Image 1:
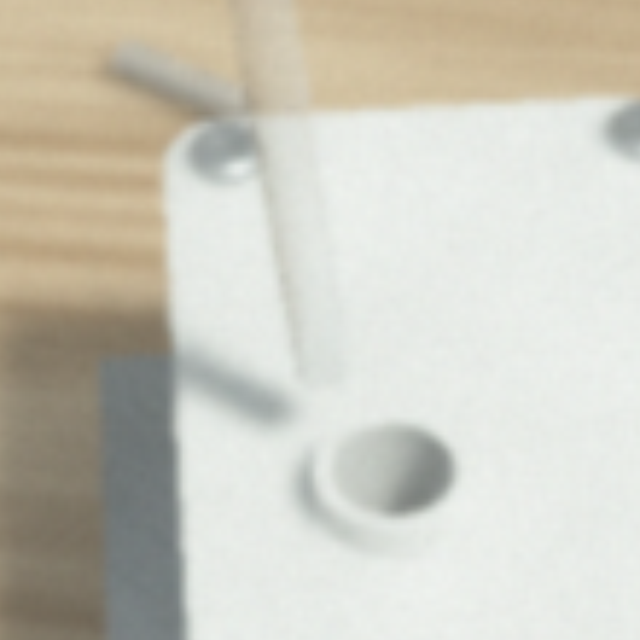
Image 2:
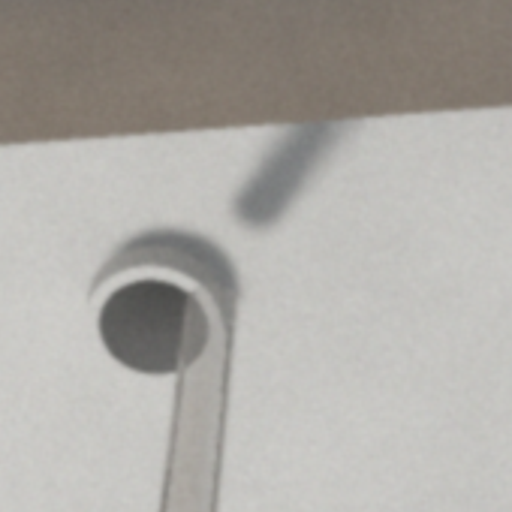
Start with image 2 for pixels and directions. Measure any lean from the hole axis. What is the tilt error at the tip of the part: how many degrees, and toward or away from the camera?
6° away from the camera
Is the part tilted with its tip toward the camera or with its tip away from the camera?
It's tilted 6° with its tip away from the camera.
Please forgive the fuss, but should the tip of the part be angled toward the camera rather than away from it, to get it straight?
Yes
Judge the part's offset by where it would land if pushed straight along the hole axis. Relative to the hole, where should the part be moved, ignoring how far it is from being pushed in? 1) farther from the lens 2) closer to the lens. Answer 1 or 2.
1
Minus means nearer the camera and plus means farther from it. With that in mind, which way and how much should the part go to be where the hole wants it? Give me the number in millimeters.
+6.3 mm
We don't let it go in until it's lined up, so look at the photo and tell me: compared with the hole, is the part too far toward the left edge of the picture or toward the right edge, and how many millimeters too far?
Toward the right edge, 5.0 mm
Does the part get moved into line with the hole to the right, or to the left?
left
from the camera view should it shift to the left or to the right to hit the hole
to the left
